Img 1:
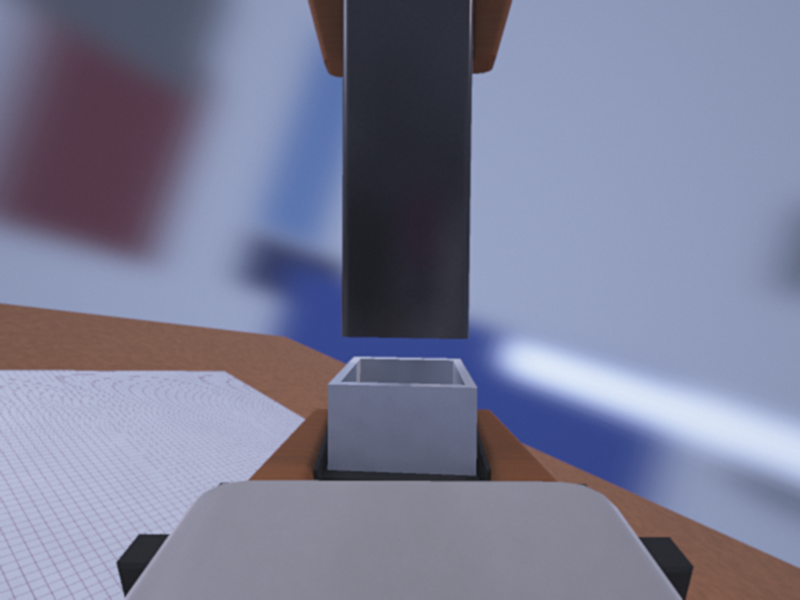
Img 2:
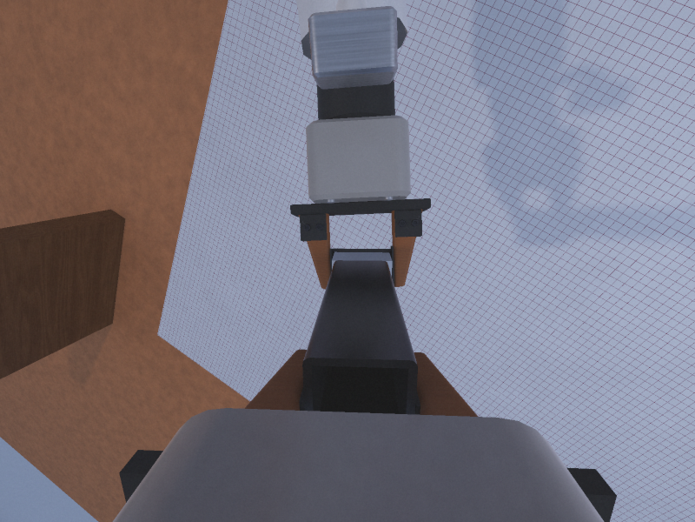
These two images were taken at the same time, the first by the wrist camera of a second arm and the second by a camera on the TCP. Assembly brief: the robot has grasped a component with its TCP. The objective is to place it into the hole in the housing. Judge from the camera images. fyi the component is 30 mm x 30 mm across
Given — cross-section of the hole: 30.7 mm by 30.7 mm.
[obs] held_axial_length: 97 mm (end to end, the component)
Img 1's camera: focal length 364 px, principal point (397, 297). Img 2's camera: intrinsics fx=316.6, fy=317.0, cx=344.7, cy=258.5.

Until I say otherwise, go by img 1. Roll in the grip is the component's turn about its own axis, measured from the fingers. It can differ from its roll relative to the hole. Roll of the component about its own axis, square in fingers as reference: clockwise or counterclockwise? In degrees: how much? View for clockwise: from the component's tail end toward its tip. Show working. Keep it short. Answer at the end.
Across its tip, its midline runs from (351, 329) to (462, 331)
Square in the fingers, that would run from (351, 329) to (462, 331)
So it's rolled about 0°
So: 0°

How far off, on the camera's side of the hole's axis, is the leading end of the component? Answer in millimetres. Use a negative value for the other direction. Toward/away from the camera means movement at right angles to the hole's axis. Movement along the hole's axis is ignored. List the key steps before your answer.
Img 1: tip at (406, 330), hole at (404, 369)
Img 2: tip at (360, 286), hole at (361, 289)
Let g be the gap along the axis, d the offset away from img 1's camera, and s the offset to the right in img 1
s ≈ 0.4 mm
In img 1 it looks 10.3 mm out along the axis: 0.98 g + 0.22 d = 10.3
In img 2 it looks -1.7 mm out along the axis: 0.35 g + 0.94 d + 0.02 s = -1.7
Solving: g = 11.9 mm, d = -6.3 mm
So: 6.3

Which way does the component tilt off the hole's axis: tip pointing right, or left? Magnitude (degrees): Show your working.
Tip at (406, 330)
50 mm back along its center line: (408, 144)
If it were straight, that would be at (408, 144)
The difference has a component of 0.0 px left
At about 3.74 px/mm, that's 0.0 / 3.74 = 0.0 mm
Its tail end leans asin(0.0 / 50) = 0° that way
So: 0°

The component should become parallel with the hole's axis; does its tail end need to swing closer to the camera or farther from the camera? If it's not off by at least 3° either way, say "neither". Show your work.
Tip at (406, 330)
50 mm back along its center line: (408, 144)
If it were straight, that would be at (408, 144)
The difference has a component of 0.0 px farther from the camera
At about 1.49 px/mm, that's 0.0 / 1.49 = 0.0 mm
Its tail end leans asin(0.0 / 50) = 0° that way
So: neither

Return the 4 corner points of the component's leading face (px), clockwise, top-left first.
(339, 337), (360, 324), (456, 325), (470, 339)

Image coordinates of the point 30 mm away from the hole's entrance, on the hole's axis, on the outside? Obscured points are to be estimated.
(405, 265)

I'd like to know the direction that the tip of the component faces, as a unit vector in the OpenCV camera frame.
[-0.01, 1.00, 0.02]

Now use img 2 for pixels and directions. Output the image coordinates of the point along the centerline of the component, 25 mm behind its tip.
(360, 303)

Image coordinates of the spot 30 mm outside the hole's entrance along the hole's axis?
(361, 309)

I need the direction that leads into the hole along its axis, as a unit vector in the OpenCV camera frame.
[0.05, -0.26, 0.96]

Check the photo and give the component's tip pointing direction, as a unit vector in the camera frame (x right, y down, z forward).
[0.05, -0.26, 0.96]

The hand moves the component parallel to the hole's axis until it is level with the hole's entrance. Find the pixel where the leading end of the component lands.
(360, 279)

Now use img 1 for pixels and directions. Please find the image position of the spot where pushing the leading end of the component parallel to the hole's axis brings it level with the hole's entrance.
(406, 374)

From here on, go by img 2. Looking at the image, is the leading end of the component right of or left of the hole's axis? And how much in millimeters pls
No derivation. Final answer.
0.6 mm left
